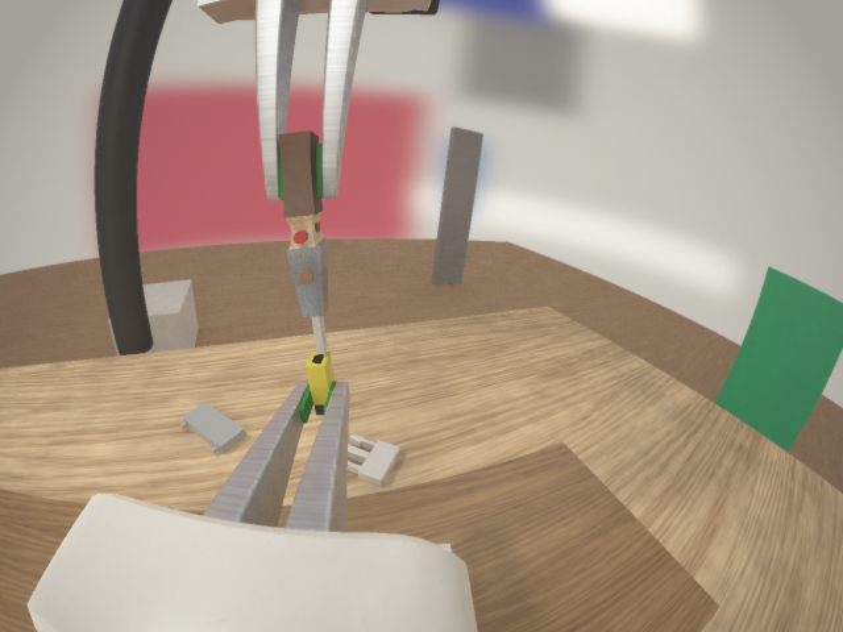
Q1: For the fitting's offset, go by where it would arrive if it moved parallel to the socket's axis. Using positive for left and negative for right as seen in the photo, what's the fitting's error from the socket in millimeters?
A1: -2.3 mm
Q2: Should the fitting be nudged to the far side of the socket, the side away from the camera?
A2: No
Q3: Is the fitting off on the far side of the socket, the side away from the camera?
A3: Yes
